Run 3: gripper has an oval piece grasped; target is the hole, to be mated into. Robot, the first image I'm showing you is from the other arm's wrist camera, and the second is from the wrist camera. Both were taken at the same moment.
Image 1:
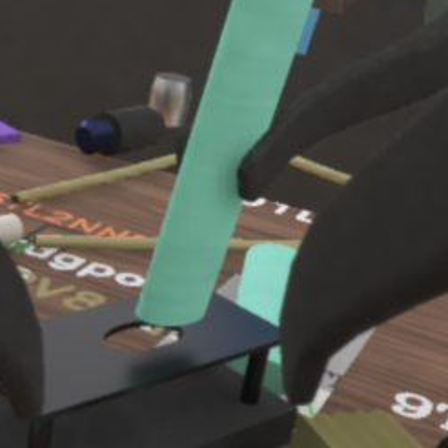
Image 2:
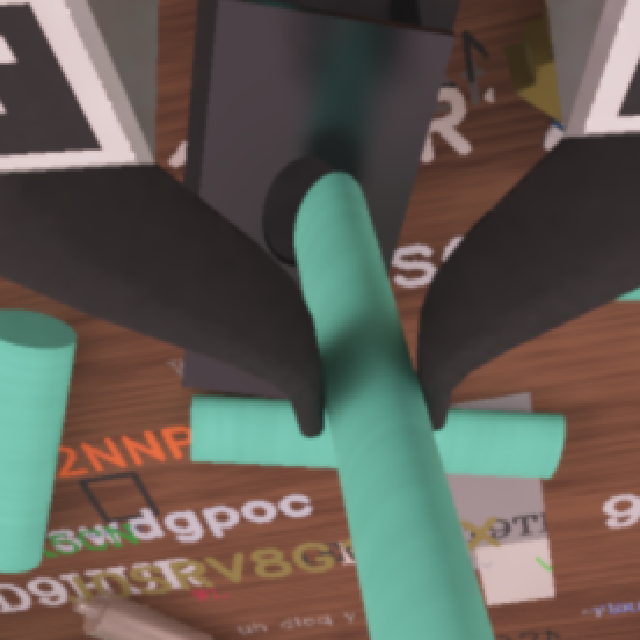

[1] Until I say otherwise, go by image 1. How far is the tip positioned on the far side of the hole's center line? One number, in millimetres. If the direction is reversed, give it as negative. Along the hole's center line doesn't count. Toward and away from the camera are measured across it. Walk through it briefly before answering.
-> Image 1: tip at (170, 311), hole at (144, 334)
Image 2: tip at (330, 228), hole at (301, 214)
Let g be the gap along the axis, d the offset away from image 1's camera, and s the offset to the right in image 1
s ≈ 5.4 mm
In image 1 it looks 6.6 mm out along the axis: 0.9 g + 0.43 d = 6.6
In image 2 it looks 2.3 mm out along the axis: 0.59 g - 0.67 d - 0.45 s = 2.3
Solving: g = 7.5 mm, d = -0.4 mm
=> -0.4
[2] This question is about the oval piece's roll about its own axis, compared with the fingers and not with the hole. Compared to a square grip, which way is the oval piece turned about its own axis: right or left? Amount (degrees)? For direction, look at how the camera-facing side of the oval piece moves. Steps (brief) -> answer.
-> Across its tip, its midline runs from (154, 299) to (187, 323)
Square in the fingers, that would run from (151, 300) to (190, 322)
So it's rolled about 12° left
=> left, 12 degrees
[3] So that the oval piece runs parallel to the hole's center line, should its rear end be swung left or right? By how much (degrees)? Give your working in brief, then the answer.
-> Tip at (170, 311)
50 mm back along its center line: (235, 116)
If it were straight, that would be at (207, 107)
The difference has a component of 28.8 px right
At about 4.56 px/mm, that's 28.8 / 4.56 = 6.3 mm
Its rear end leans asin(6.3 / 50) = 7° that way, so its tip points left
=> left, 7 degrees
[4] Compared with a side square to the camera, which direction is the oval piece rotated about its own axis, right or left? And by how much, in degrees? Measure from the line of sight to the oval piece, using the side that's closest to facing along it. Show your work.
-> Across its tip, its midline runs from (154, 299) to (187, 323)
Square to the camera, that would run from (147, 303) to (194, 319)
So it's rolled about 36° left
=> left, 36 degrees
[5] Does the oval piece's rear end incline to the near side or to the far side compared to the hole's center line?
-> near side
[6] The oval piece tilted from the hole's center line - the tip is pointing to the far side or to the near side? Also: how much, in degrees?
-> far side, 2 degrees
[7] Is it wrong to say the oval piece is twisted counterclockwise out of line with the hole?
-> No
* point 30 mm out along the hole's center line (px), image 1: (163, 219)
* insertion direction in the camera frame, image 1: [-0.14, 0.88, 0.45]
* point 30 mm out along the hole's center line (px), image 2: (299, 330)
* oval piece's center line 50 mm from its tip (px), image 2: (383, 447)
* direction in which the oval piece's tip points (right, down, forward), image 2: [-0.14, -0.69, 0.71]
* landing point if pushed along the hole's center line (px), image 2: (329, 202)
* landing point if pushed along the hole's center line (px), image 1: (166, 339)
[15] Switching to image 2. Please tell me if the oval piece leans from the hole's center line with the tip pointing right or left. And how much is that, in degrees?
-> left, 7 degrees
